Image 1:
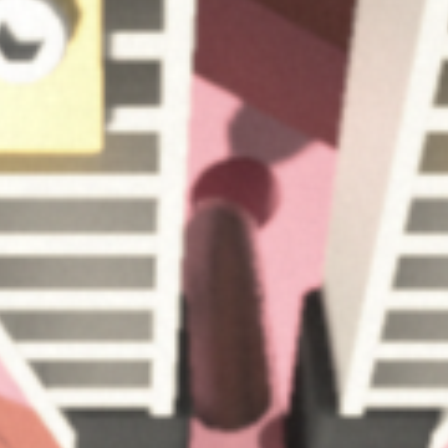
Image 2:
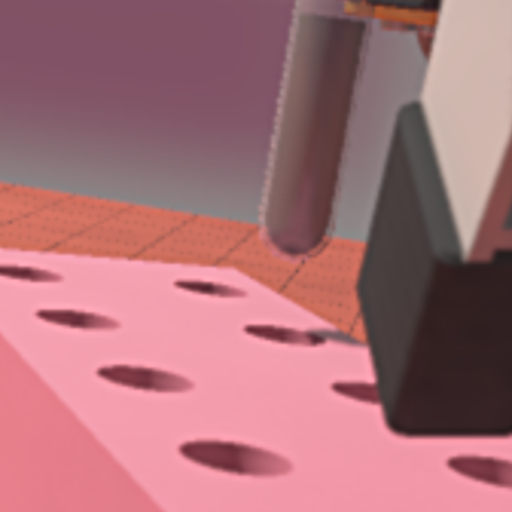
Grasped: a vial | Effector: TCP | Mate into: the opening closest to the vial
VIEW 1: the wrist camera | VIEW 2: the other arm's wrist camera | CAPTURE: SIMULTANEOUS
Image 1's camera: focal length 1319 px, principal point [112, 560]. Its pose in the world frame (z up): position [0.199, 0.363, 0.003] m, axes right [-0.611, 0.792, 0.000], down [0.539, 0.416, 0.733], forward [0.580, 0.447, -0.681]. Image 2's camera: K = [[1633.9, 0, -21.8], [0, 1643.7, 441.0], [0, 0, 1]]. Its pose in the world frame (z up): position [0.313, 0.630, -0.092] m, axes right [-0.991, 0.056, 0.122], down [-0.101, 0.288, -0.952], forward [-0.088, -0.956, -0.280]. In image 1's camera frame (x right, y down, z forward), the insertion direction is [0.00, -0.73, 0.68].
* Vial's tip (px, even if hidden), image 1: [213, 220]
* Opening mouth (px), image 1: [235, 197]
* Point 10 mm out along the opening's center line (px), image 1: [241, 246]
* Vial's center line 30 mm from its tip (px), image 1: [229, 395]
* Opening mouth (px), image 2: [284, 335]
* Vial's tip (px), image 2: [290, 260]
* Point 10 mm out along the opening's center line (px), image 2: [298, 258]
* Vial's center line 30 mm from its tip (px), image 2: [332, 23]
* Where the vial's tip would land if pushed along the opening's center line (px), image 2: [278, 327]
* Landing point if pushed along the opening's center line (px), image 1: [209, 177]
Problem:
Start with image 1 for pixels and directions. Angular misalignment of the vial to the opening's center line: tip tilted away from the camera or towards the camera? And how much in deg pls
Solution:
0°
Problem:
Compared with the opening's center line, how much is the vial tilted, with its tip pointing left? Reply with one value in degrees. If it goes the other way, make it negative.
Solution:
0
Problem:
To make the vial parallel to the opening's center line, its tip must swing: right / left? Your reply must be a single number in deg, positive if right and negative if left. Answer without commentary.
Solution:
0
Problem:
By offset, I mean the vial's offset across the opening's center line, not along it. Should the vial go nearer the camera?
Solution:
No
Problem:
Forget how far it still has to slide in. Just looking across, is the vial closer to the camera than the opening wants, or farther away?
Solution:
closer
